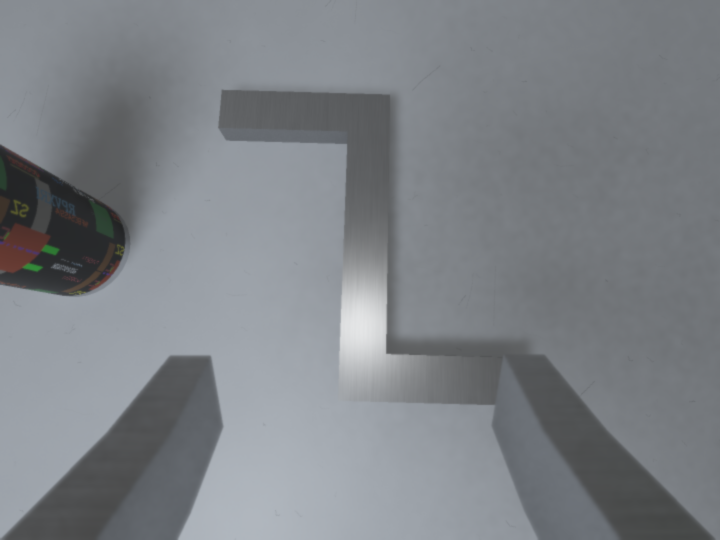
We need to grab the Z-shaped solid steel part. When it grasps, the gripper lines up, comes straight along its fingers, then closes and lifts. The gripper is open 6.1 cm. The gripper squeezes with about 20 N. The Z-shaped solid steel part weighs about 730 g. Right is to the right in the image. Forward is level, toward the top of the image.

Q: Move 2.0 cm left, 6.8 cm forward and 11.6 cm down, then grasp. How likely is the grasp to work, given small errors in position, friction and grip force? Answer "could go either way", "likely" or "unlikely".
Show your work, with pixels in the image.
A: Open fingertips: (259, 231) and (378, 231)
Their height above the table: 1.1 cm
Way in: a finger hits the Z-shaped solid steel part at (387, 256).
Answer: unlikely
